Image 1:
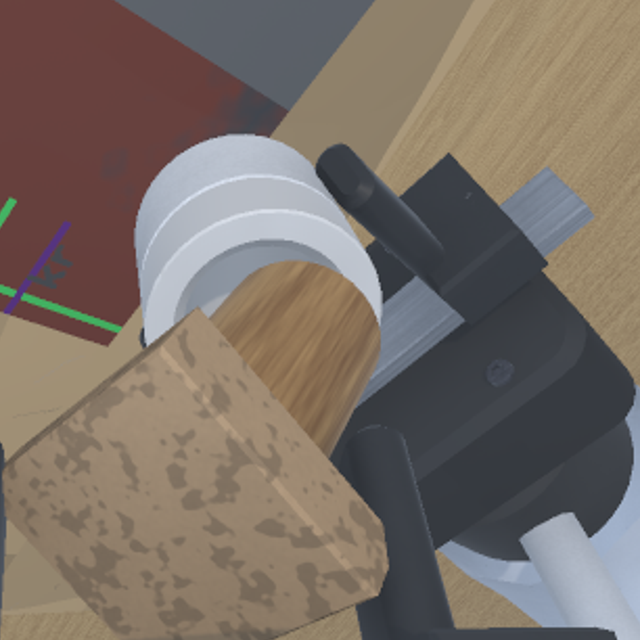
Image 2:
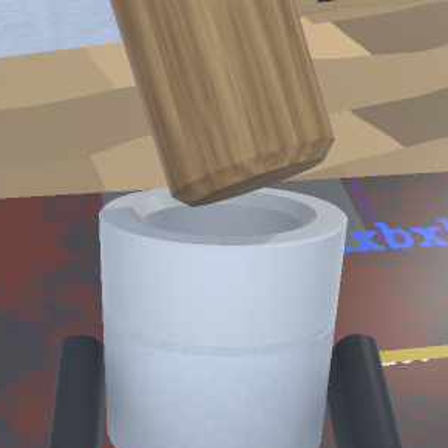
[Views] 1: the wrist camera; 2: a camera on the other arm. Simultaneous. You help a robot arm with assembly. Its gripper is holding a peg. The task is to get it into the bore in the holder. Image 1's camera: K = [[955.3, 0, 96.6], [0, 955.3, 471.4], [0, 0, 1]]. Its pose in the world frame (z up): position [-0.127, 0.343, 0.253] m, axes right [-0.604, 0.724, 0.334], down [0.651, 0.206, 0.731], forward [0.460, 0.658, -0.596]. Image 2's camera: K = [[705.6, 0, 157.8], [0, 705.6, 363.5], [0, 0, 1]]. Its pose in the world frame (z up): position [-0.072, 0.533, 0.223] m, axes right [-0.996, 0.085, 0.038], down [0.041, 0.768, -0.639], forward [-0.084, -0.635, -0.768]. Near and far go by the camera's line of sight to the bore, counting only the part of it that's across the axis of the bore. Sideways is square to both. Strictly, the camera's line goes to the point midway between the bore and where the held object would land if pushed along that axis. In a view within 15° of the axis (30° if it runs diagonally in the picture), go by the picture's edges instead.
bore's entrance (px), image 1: [262, 324]
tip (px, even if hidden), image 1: [303, 331]
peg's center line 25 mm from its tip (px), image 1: [246, 413]
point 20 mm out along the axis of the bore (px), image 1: [285, 393]
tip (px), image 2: [255, 183]
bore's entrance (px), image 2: [221, 210]
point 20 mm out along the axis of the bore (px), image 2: [227, 61]
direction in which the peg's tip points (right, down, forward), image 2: [0.31, 0.95, 0.10]
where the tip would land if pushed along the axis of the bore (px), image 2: [253, 215]
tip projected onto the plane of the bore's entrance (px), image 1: [297, 317]
